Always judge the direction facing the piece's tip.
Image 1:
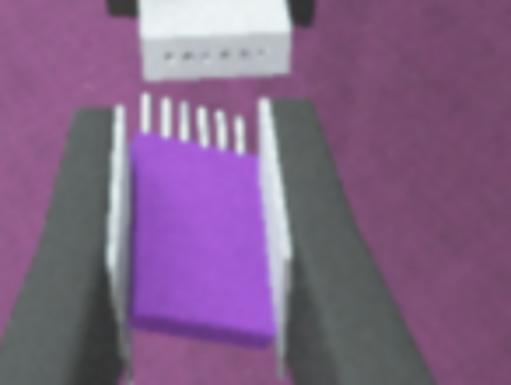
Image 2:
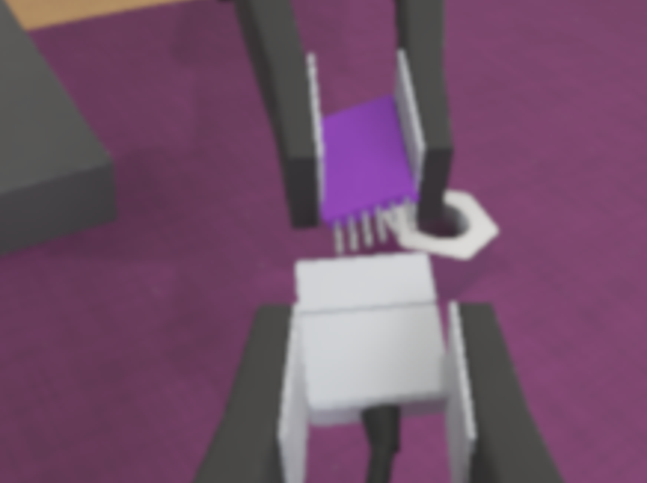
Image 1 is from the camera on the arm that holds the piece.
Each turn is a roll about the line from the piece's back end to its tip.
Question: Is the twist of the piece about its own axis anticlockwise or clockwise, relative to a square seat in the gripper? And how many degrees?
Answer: Anticlockwise, 22°

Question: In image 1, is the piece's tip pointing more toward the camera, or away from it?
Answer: Away
